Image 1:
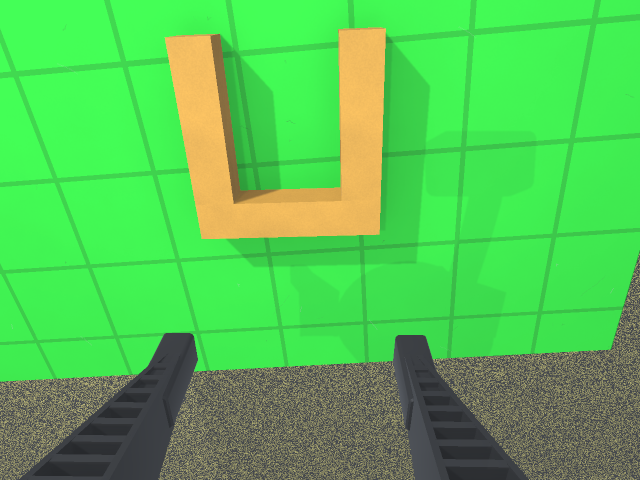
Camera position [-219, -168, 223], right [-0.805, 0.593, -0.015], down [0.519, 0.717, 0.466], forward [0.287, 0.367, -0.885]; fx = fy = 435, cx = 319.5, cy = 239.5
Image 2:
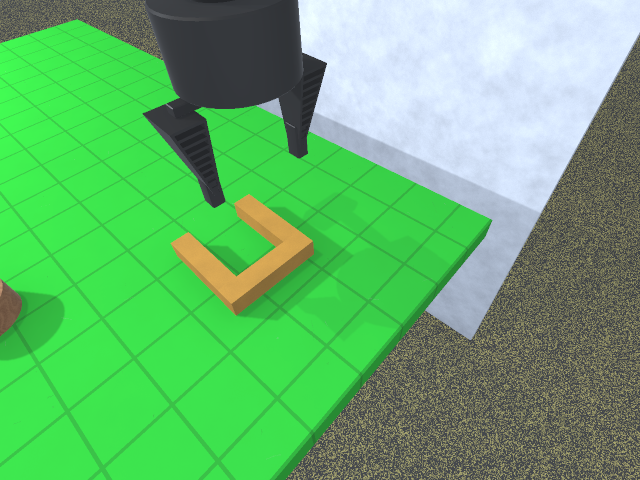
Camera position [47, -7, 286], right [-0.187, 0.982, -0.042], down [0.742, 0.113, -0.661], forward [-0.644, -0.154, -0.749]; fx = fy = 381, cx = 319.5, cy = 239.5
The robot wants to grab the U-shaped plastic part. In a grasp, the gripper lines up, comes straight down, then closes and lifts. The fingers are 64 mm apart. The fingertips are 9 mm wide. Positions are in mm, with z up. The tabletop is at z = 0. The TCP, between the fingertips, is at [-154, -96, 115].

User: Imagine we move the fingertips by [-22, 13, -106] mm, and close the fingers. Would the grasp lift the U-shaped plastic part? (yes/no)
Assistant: no

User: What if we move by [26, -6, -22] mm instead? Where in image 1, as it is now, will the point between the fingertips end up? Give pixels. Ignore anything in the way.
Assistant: [235, 329]

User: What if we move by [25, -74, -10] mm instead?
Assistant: [78, 206]

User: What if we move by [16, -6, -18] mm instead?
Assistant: [254, 323]

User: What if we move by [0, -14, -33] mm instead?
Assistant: [277, 264]
